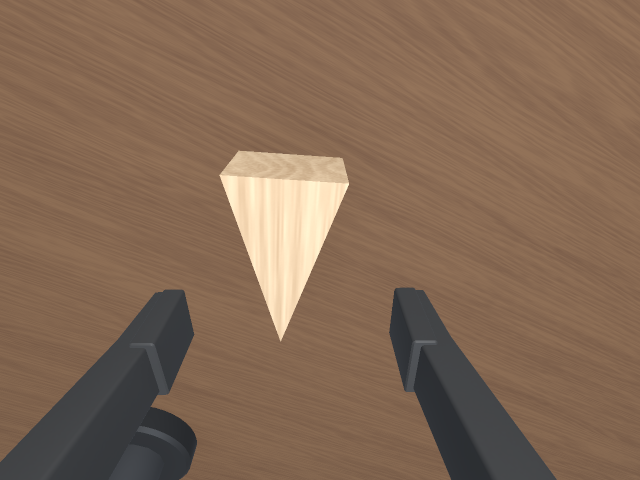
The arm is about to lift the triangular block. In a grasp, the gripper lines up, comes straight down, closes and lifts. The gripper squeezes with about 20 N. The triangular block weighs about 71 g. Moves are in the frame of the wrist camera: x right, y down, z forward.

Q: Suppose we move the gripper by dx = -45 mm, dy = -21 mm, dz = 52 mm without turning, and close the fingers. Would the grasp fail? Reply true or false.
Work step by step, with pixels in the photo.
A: Open fingertips: (143, 253) and (287, 252)
Their height above the table: 30 mm
Way in: a finger hits the triangular block at (301, 281).
Answer: true
